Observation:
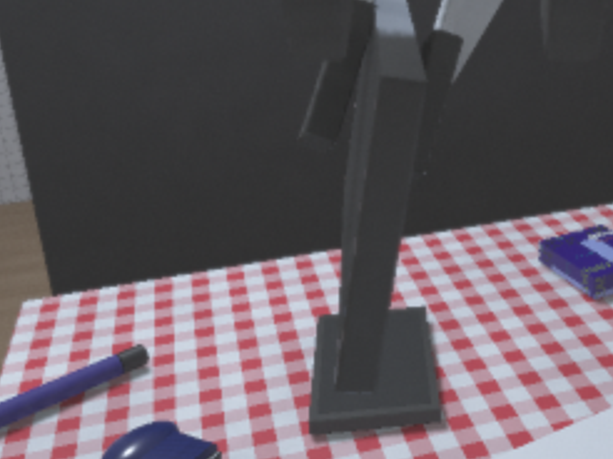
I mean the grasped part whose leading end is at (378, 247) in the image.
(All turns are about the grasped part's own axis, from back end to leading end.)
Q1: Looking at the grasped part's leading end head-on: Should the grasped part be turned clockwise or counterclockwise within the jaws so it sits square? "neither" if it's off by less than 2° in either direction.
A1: Clockwise

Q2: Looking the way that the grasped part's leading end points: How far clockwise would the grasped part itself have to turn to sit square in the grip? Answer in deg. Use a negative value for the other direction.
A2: -12

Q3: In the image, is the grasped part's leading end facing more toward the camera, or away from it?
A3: Toward
